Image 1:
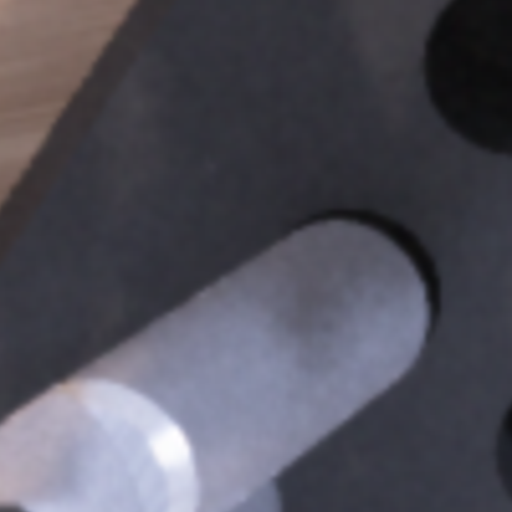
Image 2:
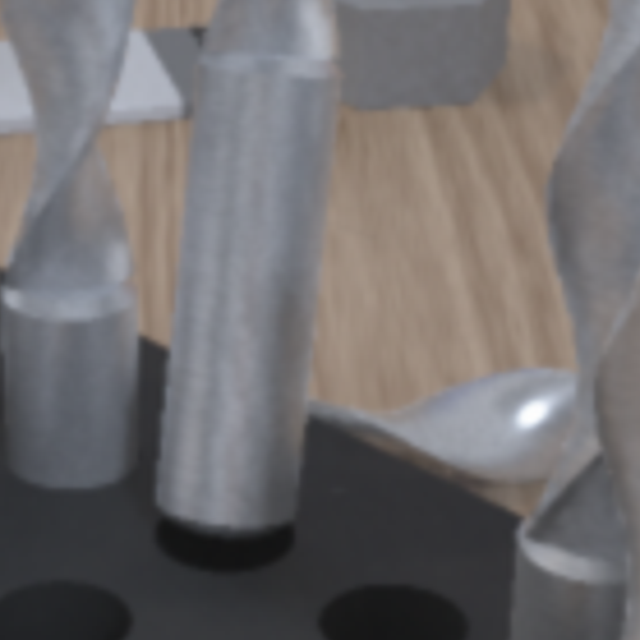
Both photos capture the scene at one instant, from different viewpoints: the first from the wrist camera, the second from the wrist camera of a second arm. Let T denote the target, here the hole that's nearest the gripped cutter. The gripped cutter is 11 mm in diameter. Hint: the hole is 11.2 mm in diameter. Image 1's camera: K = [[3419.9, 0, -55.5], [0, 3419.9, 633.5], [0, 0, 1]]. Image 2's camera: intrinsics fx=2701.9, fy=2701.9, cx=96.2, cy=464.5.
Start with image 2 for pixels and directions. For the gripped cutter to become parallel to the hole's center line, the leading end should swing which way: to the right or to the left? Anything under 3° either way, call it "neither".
right
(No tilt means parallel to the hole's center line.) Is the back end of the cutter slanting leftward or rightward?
It slants rightward.
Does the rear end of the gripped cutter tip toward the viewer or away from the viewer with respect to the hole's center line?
away
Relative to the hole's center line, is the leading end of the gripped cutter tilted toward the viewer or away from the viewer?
toward
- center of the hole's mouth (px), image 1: [350, 296]
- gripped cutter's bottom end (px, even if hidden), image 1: [349, 303]
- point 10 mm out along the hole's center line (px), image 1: [335, 348]
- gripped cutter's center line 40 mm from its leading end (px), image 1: [65, 505]
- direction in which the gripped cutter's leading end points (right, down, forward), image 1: [0.46, -0.34, 0.82]
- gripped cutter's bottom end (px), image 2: [224, 520]
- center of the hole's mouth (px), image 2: [224, 534]
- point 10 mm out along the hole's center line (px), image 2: [226, 424]
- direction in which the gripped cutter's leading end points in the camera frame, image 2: [-0.08, 0.96, 0.25]
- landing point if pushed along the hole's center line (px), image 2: [224, 535]
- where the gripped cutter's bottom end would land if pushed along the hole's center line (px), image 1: [351, 296]
